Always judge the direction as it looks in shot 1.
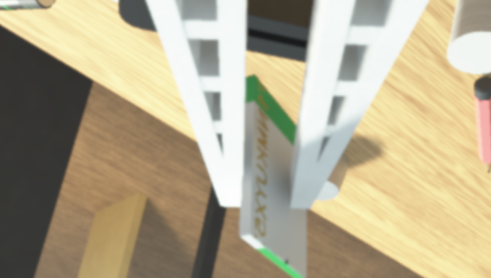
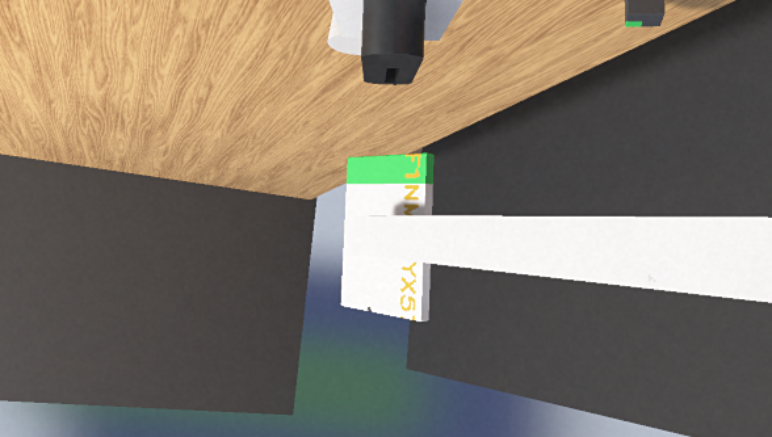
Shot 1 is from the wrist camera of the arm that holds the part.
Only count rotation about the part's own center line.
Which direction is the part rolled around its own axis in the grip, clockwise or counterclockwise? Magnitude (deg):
counterclockwise, 28°
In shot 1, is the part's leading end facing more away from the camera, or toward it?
away
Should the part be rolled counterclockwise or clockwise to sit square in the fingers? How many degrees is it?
clockwise, 28°
